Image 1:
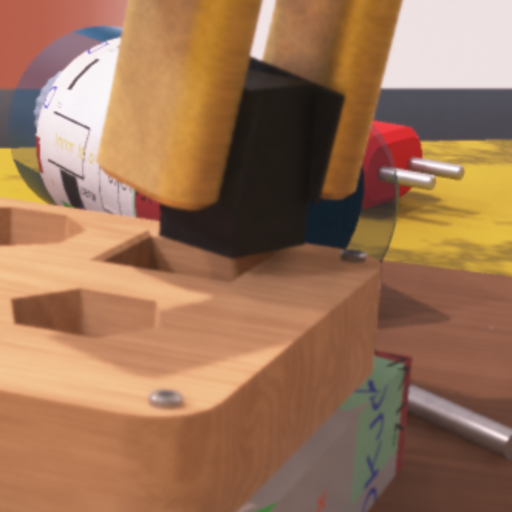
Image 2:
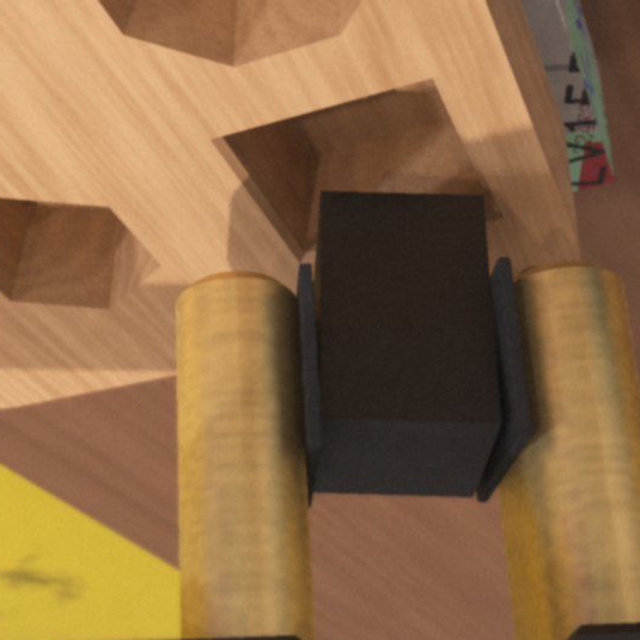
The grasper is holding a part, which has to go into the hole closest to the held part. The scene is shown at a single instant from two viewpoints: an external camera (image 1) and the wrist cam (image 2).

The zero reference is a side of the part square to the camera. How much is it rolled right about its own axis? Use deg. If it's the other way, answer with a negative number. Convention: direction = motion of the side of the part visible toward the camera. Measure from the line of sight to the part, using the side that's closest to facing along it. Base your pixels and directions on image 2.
7

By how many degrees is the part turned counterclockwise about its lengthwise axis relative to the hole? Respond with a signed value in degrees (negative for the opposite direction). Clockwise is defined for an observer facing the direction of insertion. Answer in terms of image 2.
-24

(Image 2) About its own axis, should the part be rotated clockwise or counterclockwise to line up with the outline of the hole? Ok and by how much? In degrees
24 deg counterclockwise

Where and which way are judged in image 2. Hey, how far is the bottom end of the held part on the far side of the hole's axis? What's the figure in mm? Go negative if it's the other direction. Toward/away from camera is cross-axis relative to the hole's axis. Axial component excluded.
6.3

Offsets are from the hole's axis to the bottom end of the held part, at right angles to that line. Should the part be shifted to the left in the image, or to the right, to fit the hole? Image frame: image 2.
It should be shifted to the left.

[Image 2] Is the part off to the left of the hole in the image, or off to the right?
It's off to the right.

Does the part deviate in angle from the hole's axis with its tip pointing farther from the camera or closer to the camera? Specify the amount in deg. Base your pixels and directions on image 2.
0 deg

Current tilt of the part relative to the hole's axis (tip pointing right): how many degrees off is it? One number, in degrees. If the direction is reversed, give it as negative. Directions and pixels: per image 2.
0
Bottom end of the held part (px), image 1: [231, 240]
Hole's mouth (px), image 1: [187, 254]
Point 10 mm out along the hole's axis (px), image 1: [190, 192]
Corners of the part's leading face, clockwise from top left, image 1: [158, 235], [231, 223], [304, 245], [231, 259]
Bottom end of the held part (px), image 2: [393, 240]
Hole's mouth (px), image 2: [362, 180]
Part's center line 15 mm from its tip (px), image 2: [397, 364]
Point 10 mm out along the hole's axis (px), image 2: [363, 261]
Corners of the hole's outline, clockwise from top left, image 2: [221, 142], [432, 84], [493, 215], [304, 259]
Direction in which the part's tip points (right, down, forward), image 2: [0.03, -0.86, 0.50]
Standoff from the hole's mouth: 3.1 mm
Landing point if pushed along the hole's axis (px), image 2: [393, 216]
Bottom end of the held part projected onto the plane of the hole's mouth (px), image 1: [230, 259]
